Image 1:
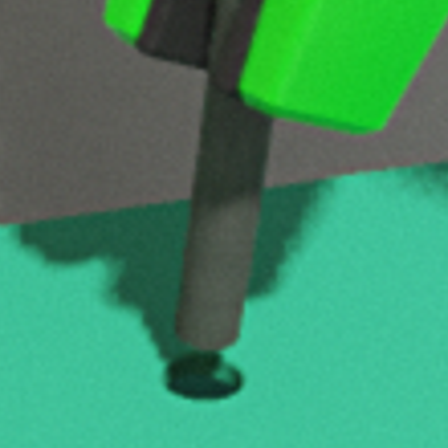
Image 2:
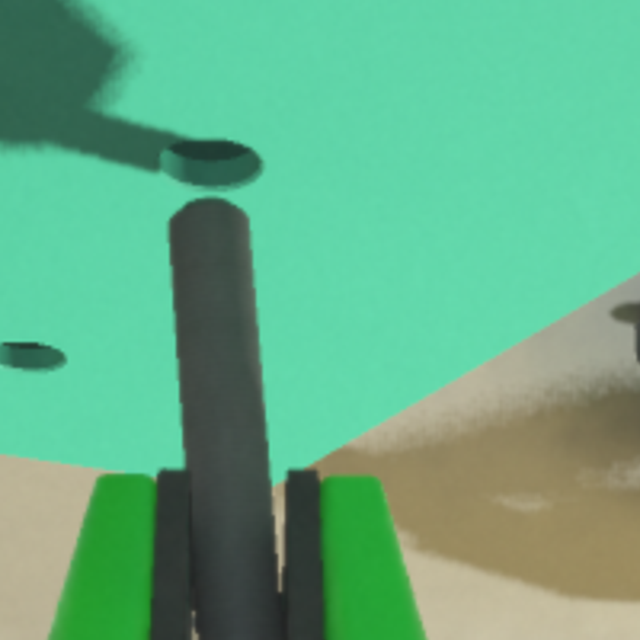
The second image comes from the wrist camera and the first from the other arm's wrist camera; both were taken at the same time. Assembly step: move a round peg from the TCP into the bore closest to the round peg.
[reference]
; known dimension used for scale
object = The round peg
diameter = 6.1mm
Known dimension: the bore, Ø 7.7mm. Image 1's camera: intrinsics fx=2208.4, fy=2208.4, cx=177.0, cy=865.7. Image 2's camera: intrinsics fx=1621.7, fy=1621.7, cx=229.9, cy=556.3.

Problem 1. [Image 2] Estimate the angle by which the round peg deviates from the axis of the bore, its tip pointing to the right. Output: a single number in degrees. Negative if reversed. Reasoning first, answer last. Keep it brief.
Tip at (207, 209)
30 mm back along its center line: (237, 599)
If it were straight, that would be at (202, 600)
The difference has a component of 34.4 px to the right
At about 14.3 px/mm, that's 34.4 / 14.3 = 2.4 mm
Its tail end leans asin(2.4 / 30) = 5° that way, so its tip points to the left
Answer: -5
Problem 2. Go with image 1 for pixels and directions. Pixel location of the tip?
(205, 340)
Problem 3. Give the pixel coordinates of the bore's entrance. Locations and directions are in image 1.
(202, 375)
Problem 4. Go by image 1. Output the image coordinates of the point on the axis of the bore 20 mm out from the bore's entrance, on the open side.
(215, 179)
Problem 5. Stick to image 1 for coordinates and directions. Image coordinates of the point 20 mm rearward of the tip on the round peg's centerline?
(233, 146)
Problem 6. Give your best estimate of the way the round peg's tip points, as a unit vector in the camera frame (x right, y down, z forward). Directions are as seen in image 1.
[-0.11, 0.65, 0.76]
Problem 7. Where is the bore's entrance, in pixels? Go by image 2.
(209, 166)
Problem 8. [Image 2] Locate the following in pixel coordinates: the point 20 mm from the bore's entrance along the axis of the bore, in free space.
(206, 416)
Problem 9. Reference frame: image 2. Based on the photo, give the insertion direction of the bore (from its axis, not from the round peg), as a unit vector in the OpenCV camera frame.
[0.01, -0.97, 0.26]
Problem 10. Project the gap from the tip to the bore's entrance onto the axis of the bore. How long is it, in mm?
3.7 mm
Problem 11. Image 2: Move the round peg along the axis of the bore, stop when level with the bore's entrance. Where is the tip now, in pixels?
(208, 164)
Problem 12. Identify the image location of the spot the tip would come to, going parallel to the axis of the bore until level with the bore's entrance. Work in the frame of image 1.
(203, 374)
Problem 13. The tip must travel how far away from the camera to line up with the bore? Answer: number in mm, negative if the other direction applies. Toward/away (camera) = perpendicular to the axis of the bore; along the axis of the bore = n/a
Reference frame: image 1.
-0.2
